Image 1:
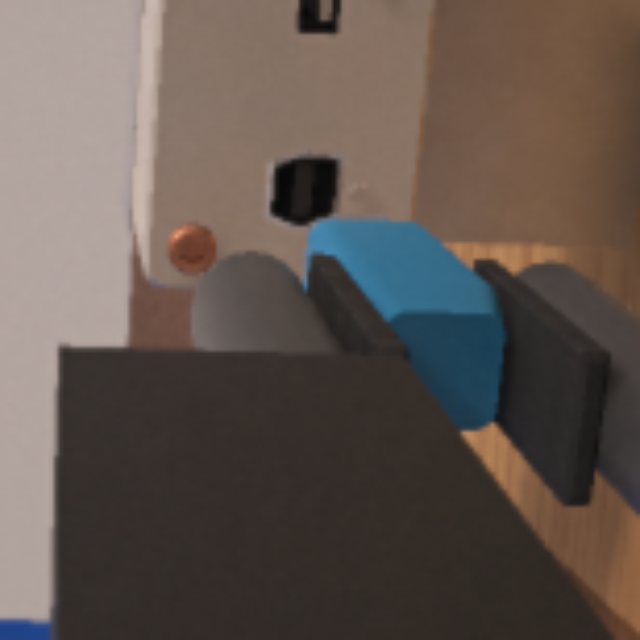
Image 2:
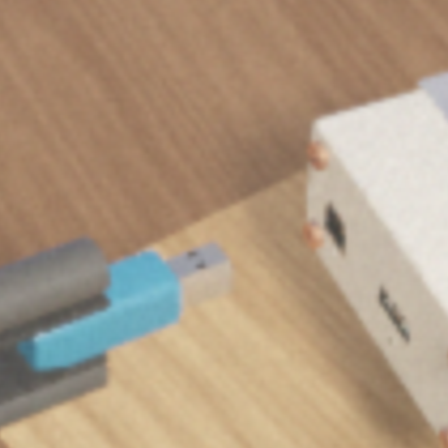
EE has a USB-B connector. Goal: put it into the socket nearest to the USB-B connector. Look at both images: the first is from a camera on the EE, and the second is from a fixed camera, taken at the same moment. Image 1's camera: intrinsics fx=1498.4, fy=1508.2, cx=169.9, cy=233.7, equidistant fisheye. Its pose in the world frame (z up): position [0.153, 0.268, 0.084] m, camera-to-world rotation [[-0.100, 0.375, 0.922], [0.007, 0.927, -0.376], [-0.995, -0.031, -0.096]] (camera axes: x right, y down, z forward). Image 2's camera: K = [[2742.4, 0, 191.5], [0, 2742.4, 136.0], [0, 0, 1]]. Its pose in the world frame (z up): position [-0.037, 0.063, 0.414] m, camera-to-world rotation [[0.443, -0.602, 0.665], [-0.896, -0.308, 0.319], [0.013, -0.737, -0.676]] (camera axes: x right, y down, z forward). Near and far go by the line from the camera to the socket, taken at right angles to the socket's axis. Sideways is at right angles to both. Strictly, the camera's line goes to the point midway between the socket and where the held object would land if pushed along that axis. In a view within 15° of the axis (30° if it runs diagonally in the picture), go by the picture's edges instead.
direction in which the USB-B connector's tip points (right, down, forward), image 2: [0.87, -0.31, 0.39]
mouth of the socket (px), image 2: [335, 227]
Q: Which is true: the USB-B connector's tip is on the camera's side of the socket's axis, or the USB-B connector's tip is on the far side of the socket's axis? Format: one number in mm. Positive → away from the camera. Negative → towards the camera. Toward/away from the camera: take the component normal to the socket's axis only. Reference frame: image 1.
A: -0.7
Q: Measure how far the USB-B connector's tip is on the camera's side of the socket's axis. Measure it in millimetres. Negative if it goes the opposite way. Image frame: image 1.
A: 0.7
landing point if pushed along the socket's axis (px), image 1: [303, 185]
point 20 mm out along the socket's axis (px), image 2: [239, 256]
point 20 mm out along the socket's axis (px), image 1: [336, 246]
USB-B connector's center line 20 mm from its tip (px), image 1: [382, 301]
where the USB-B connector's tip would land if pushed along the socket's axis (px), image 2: [337, 229]
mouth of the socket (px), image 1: [304, 191]
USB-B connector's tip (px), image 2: [222, 264]
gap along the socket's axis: 23.7 mm
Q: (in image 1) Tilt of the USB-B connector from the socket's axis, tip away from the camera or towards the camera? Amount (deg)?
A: 6° away
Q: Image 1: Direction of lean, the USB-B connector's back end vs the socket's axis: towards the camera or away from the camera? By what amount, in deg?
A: 6° towards
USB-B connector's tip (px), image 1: [342, 251]
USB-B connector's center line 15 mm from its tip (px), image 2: [152, 291]
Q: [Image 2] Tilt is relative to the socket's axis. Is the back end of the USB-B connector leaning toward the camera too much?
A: Yes
